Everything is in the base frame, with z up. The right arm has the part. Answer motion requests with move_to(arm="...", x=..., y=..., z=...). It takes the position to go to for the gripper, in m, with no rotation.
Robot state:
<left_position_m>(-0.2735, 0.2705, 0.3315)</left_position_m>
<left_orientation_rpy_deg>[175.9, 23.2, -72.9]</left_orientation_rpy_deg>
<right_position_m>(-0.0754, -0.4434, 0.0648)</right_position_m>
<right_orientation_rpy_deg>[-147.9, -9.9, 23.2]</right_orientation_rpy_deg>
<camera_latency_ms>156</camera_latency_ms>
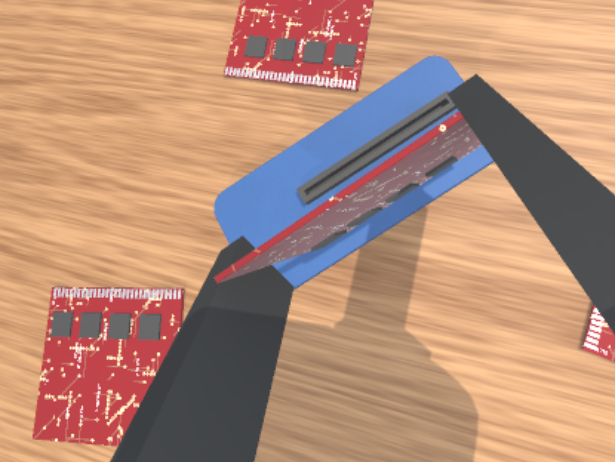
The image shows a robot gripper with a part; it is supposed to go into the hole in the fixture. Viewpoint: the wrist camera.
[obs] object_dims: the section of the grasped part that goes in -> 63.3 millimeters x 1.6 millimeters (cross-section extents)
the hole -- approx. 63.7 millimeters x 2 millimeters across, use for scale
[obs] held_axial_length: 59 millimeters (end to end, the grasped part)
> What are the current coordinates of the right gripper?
(-0.0754, -0.4434, 0.0648)
